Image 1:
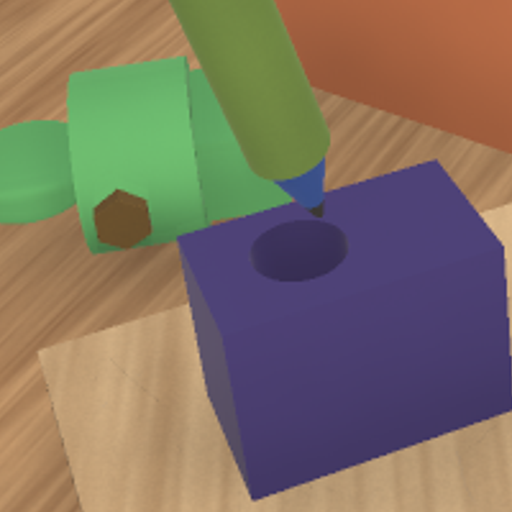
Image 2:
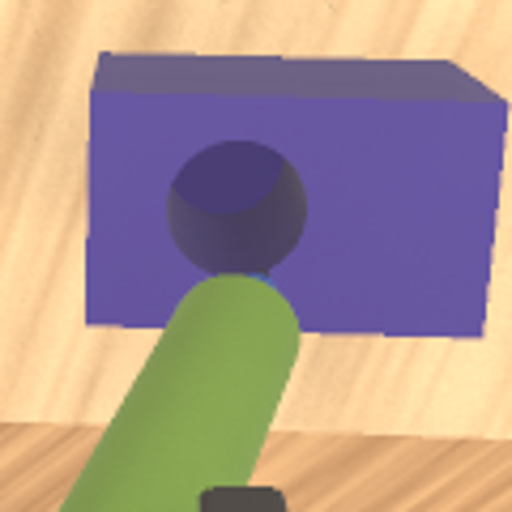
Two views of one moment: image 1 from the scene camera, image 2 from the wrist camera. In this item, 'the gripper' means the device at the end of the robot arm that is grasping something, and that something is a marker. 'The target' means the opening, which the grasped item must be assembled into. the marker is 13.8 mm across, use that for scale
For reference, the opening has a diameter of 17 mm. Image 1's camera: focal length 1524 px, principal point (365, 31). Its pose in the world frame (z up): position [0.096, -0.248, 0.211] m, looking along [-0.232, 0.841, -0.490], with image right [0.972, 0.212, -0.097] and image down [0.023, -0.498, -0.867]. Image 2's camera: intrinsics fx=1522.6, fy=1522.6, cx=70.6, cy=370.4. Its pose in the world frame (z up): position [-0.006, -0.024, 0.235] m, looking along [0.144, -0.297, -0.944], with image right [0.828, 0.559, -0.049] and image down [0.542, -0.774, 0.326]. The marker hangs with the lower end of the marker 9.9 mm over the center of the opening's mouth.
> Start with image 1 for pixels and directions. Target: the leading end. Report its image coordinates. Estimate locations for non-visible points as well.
(319, 214)
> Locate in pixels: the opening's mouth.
(299, 249)
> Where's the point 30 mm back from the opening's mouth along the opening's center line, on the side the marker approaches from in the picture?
(277, 100)
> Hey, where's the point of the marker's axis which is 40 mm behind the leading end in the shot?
(240, 40)
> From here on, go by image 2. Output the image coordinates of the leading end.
(264, 276)
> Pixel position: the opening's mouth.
(236, 210)
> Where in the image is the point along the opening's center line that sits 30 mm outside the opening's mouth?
(252, 276)
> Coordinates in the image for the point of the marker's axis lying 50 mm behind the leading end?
(161, 490)
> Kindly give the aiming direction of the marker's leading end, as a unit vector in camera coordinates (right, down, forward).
[0.29, -0.43, 0.86]
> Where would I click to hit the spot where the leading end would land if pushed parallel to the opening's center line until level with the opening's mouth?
(258, 254)
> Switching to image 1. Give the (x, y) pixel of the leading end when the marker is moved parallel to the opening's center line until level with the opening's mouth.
(326, 262)
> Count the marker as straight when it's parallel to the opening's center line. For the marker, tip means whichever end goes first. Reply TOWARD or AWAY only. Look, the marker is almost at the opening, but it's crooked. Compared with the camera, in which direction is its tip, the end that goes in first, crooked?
AWAY
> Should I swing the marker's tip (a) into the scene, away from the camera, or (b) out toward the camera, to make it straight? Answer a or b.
b
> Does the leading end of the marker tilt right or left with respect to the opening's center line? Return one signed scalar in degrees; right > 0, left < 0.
11.6
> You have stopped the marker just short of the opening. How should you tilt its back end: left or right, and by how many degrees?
Right, 11.6°
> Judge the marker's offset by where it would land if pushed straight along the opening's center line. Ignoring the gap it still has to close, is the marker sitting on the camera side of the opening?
Yes
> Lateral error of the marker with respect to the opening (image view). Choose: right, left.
Right
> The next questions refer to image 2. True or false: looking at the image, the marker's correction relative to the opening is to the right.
False
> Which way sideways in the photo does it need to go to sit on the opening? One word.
left
